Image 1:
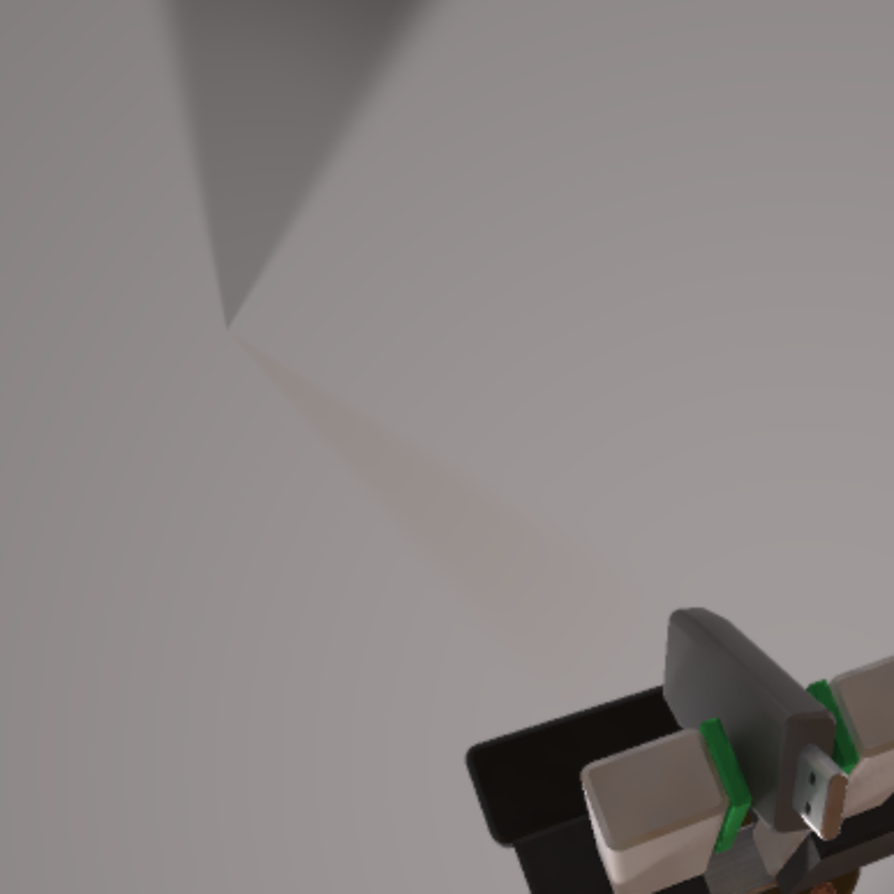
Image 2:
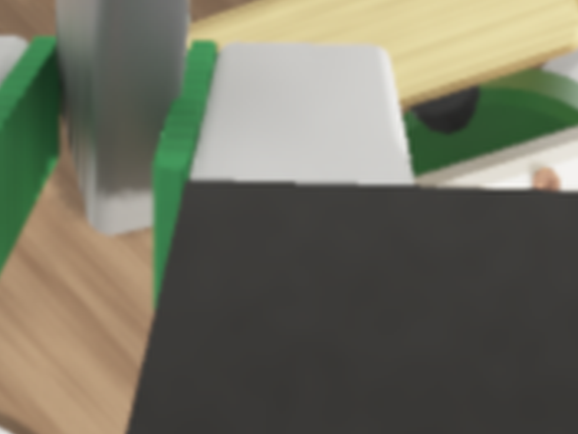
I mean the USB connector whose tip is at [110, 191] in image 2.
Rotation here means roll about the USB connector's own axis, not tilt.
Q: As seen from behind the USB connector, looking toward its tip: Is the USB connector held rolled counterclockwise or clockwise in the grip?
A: counterclockwise

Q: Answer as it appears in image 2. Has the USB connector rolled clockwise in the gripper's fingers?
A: no

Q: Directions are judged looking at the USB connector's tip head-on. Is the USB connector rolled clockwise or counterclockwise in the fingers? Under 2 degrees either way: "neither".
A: clockwise

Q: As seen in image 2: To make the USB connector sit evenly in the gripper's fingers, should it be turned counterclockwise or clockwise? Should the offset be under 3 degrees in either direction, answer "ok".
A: clockwise

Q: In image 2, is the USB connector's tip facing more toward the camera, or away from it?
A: away
